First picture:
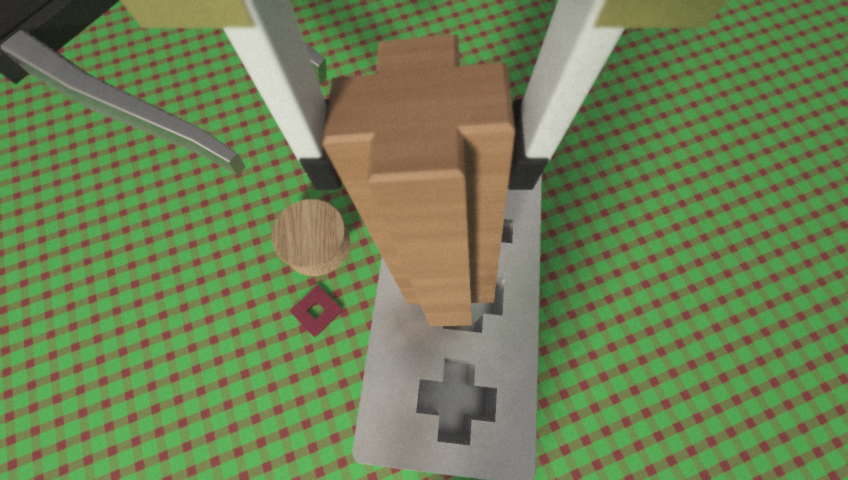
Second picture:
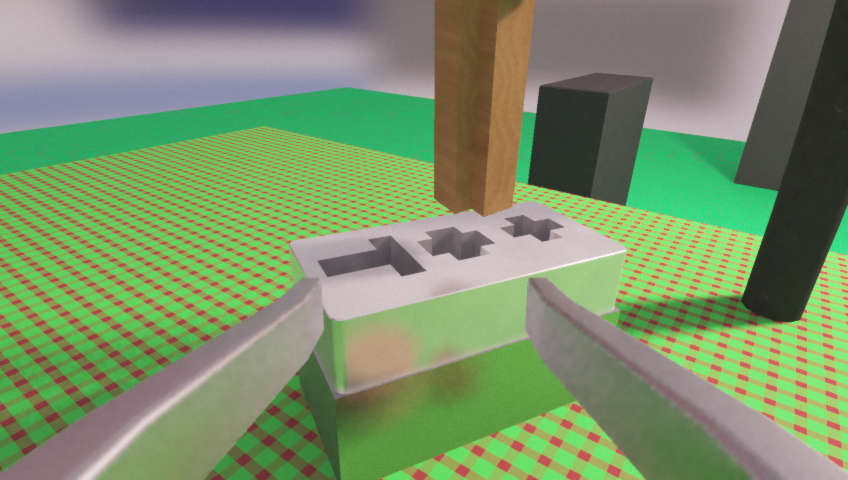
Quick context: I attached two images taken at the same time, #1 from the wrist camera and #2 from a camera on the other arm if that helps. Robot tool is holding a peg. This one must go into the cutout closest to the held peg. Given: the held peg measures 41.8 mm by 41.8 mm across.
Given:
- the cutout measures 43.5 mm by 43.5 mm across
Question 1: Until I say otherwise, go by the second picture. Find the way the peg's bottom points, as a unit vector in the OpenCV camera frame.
[0.01, 0.82, 0.57]
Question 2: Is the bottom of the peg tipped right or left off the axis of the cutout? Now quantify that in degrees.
1° right
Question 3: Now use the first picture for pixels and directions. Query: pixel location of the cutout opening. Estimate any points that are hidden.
(465, 292)
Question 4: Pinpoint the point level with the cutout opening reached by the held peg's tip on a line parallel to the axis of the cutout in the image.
(446, 297)
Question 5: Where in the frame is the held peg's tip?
(450, 284)
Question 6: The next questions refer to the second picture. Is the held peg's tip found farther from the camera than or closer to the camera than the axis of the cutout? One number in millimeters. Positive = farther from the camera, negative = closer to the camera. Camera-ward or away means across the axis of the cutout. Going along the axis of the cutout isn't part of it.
-6.8
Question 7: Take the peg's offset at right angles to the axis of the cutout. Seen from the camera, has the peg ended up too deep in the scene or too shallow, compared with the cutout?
Too shallow
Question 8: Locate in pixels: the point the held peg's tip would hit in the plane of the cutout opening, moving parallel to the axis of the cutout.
(470, 248)
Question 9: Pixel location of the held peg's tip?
(474, 197)
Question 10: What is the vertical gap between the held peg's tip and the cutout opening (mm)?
31.9
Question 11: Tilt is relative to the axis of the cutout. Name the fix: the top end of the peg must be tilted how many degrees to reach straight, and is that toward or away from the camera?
9 degrees away from the camera
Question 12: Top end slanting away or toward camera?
toward
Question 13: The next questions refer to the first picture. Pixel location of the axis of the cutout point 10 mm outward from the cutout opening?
(467, 288)
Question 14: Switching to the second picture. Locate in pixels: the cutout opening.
(456, 242)
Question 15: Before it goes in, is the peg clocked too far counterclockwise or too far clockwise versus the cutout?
counterclockwise
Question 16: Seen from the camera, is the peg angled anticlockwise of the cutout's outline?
Yes
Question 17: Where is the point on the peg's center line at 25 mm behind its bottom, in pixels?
(476, 157)
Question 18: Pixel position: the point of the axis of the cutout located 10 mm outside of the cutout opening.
(456, 227)
